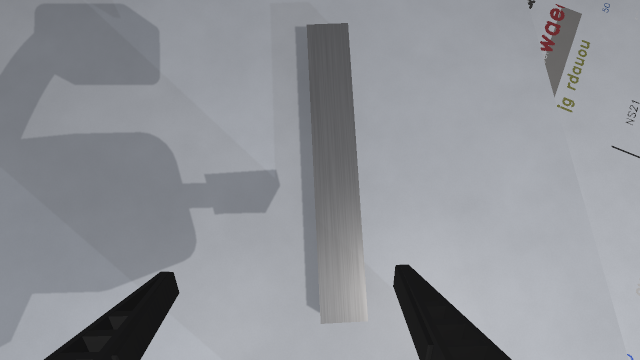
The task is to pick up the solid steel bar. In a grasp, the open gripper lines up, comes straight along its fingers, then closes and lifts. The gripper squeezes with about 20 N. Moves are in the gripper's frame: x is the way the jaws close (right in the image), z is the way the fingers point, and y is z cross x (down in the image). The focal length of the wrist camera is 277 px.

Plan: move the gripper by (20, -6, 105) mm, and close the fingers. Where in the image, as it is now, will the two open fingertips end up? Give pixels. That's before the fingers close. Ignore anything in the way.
(278, 156) and (381, 153)

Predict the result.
It's held firmly, and lifts cleanly.
